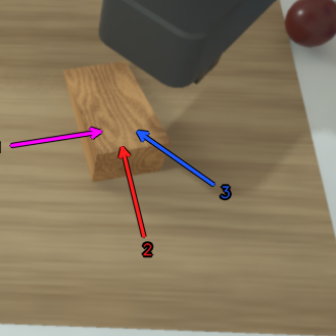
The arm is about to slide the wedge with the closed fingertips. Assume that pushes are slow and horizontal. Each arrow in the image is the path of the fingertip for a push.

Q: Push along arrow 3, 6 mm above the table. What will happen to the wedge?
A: It slides along with almost no turn.
